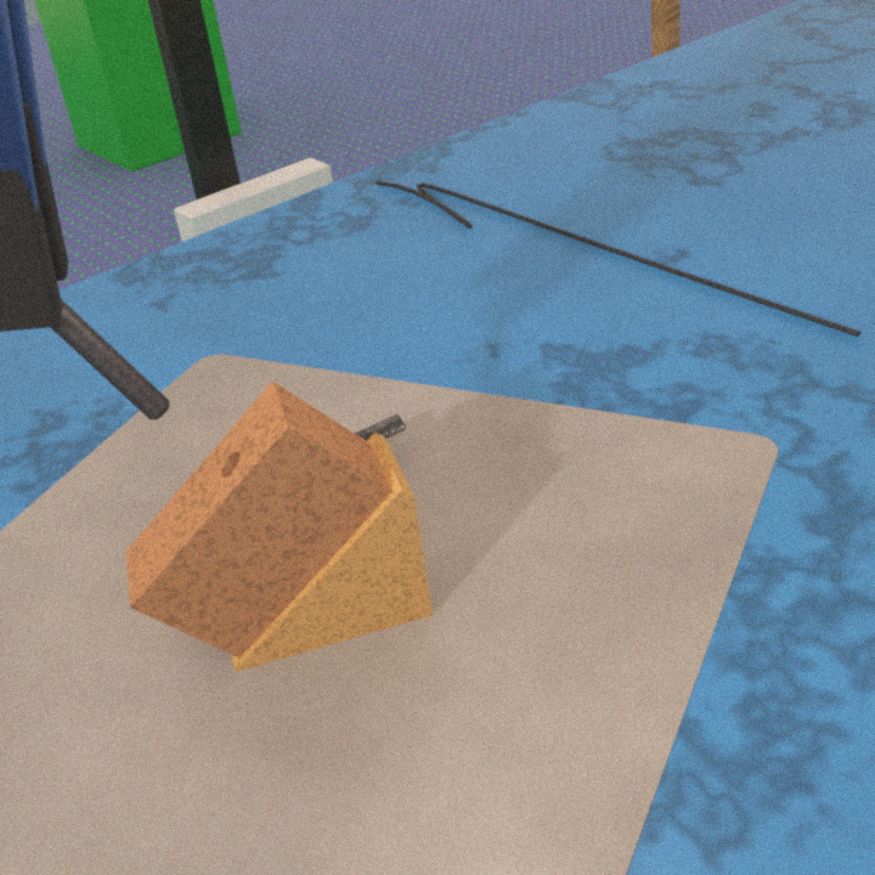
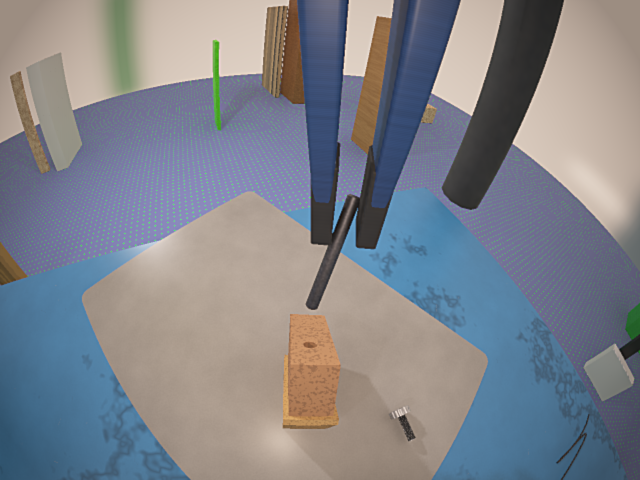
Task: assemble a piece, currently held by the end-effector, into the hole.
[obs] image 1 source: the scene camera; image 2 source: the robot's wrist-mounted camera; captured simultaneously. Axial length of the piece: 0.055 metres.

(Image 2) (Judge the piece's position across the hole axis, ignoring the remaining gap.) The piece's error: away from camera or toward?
Toward the camera.
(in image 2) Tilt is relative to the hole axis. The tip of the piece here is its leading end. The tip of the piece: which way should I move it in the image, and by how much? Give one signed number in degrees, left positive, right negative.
-15°
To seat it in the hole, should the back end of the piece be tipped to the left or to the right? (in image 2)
left
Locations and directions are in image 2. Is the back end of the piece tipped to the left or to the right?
right
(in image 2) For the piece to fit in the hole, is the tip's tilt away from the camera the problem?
Yes
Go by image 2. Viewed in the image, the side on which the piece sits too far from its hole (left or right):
Left
